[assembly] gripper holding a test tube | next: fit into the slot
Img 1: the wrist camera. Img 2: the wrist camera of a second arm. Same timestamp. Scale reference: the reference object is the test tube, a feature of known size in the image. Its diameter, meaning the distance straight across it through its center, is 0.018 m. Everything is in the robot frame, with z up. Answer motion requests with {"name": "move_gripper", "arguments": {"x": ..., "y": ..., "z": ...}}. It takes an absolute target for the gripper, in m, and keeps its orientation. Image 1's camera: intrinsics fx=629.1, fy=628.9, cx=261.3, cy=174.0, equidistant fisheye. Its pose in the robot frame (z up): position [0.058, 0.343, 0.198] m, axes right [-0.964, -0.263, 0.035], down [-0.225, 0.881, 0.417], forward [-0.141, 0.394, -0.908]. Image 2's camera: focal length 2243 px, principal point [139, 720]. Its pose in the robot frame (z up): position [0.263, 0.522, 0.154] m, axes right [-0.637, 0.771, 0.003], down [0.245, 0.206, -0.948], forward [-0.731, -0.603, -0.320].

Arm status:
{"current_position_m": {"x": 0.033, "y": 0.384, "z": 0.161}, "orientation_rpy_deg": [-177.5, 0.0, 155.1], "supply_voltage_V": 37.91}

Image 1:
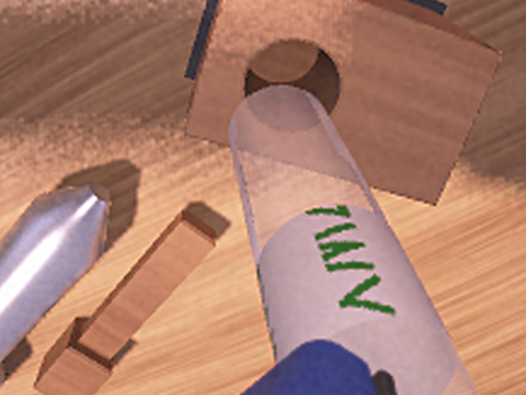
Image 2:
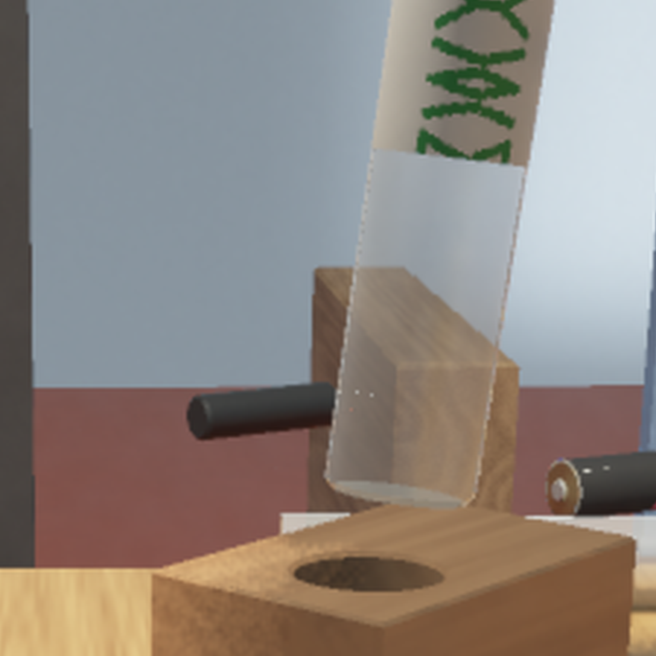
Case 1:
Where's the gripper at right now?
{"x": 0.033, "y": 0.384, "z": 0.161}

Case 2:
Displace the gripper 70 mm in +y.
{"name": "move_gripper", "arguments": {"x": 0.033, "y": 0.454, "z": 0.161}}
